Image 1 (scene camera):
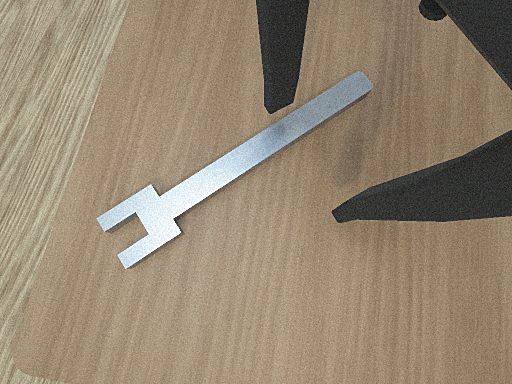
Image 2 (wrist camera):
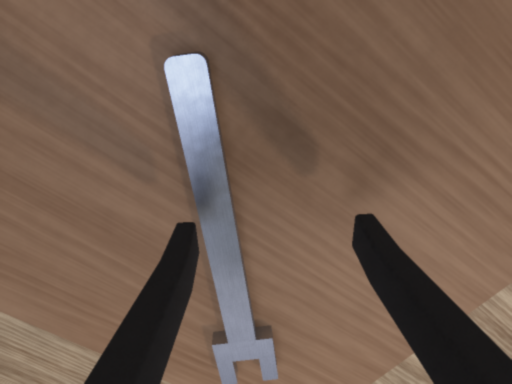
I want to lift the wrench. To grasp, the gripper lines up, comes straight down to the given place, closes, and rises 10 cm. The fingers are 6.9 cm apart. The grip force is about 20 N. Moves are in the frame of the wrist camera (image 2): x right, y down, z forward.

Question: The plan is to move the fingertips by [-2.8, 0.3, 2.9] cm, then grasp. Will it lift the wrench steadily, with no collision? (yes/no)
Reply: yes
